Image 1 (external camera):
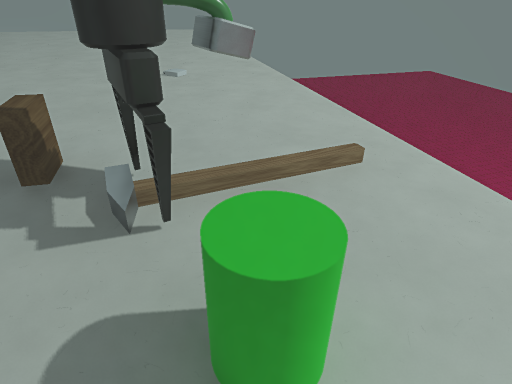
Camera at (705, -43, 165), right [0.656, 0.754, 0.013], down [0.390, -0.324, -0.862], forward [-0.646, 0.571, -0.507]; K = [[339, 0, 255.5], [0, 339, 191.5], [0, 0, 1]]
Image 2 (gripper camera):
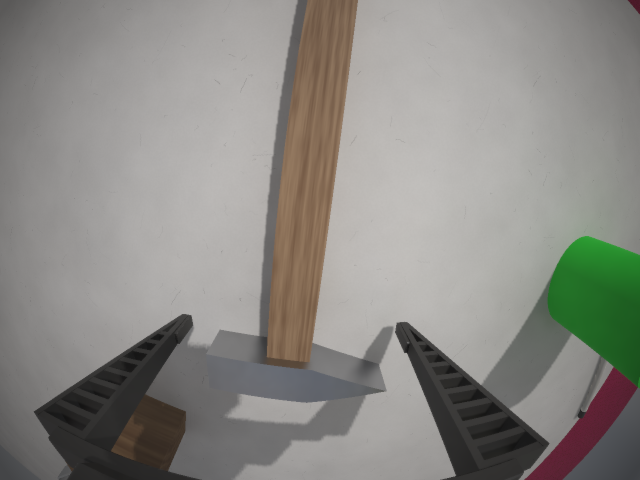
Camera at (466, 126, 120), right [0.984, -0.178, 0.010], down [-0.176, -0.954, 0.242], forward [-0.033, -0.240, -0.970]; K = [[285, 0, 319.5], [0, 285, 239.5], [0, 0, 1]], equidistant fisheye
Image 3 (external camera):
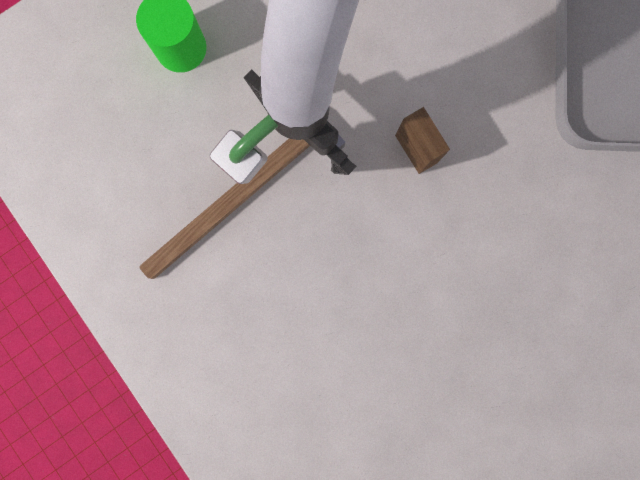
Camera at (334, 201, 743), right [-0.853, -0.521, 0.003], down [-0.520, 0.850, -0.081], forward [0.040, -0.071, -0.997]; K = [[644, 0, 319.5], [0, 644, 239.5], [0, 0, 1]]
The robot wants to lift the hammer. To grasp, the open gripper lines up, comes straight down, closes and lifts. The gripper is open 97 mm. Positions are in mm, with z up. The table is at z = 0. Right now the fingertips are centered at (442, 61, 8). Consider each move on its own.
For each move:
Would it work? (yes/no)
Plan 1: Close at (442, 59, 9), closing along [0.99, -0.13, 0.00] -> yes
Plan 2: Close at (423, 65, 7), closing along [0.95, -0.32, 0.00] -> yes
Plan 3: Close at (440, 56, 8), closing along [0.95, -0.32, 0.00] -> yes
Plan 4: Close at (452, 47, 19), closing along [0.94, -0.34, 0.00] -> no
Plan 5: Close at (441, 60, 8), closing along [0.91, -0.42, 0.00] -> yes
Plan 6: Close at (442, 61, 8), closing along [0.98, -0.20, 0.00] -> yes
